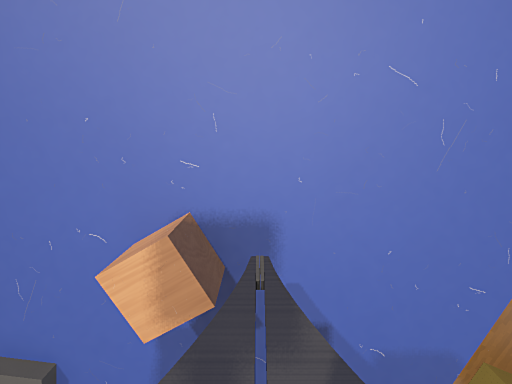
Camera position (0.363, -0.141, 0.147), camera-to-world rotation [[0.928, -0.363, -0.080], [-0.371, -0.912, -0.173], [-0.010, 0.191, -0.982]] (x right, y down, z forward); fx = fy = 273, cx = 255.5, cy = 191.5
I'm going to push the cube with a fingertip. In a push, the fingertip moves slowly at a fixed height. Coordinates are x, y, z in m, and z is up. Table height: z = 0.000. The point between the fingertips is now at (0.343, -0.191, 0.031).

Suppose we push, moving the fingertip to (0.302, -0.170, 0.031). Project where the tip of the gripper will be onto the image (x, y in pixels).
(158, 251)

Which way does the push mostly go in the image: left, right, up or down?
left

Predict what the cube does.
It slides, and turns counterclockwise by about 35° (seen from above).
